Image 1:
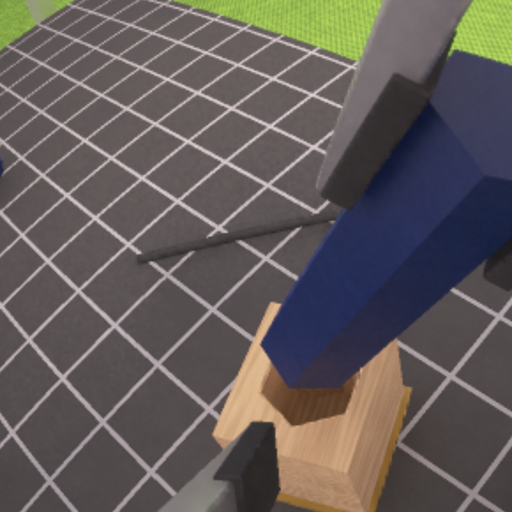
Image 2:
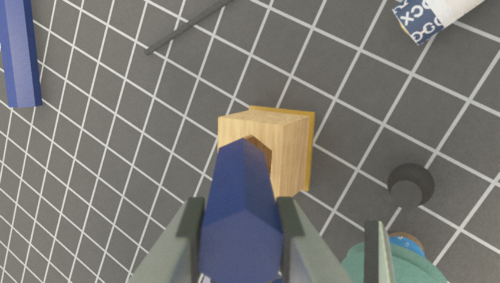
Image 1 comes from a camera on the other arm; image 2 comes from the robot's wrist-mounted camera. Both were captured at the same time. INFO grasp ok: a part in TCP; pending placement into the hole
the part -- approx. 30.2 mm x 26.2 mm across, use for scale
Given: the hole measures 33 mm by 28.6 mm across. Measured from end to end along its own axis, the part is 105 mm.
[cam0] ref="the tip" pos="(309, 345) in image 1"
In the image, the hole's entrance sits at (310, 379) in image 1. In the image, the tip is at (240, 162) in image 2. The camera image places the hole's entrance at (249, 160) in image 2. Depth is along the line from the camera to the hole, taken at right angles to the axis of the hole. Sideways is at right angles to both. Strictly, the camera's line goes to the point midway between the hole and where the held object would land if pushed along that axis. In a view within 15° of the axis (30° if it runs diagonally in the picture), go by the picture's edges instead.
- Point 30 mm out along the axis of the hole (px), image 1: (289, 327)

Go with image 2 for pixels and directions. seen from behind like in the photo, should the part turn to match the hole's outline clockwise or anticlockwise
anticlockwise

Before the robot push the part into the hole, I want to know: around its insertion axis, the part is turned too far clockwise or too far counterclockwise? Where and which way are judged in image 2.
Too far clockwise

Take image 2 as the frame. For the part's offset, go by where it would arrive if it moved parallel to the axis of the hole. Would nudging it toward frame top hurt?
Yes
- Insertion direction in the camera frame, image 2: [0.47, -0.17, 0.87]
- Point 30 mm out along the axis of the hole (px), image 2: (224, 172)
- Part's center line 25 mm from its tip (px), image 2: (240, 175)
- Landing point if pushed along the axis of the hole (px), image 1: (319, 372)
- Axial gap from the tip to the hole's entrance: 16.6 mm

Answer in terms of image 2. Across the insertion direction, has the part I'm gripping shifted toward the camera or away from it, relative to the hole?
It has shifted toward the camera.

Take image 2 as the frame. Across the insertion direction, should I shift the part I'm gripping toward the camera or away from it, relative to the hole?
I should shift it away from the camera.
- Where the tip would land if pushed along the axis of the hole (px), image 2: (253, 156)
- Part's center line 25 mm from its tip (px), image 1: (337, 312)
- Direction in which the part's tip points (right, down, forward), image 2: [-0.02, -0.22, 0.97]

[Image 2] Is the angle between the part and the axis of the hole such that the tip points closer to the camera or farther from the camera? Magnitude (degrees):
26 deg farther

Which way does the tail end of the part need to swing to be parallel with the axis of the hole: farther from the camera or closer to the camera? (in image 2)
Farther

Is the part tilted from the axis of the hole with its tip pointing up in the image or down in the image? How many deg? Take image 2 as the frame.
15 deg up

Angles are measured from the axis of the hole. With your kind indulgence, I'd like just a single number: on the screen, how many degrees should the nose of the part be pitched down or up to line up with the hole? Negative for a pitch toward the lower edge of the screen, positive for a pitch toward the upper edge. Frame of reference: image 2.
-15°
